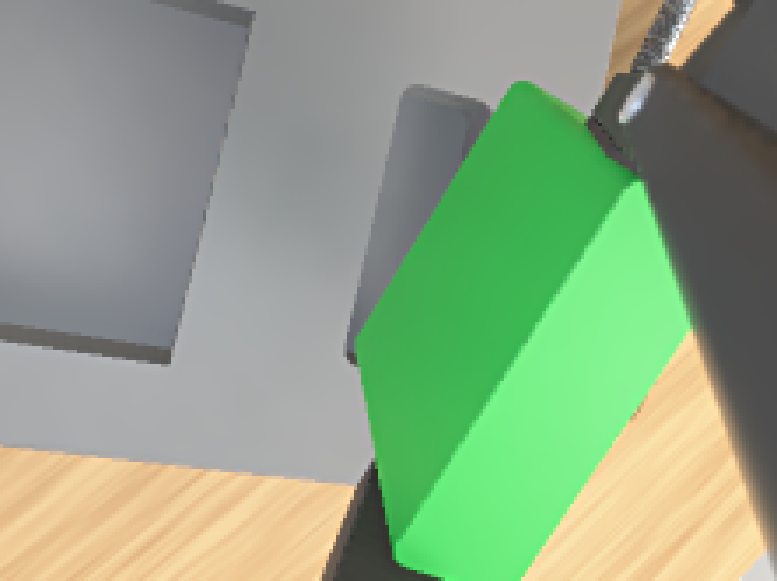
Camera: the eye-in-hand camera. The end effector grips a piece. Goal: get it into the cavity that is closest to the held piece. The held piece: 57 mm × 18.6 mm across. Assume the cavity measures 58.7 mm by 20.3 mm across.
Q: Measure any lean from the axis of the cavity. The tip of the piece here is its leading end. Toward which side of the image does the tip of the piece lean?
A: Right
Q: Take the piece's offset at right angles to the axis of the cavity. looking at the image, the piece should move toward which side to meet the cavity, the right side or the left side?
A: the left side
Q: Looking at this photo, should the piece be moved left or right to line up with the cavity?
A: It should be moved left.
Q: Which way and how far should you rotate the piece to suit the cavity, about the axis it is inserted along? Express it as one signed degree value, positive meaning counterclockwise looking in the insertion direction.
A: +14°
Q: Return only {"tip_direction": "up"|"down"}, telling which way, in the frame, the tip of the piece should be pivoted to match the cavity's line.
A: {"tip_direction": "down"}
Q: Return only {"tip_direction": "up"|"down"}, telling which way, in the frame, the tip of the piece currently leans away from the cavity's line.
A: {"tip_direction": "up"}
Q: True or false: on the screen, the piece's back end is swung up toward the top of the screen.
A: False
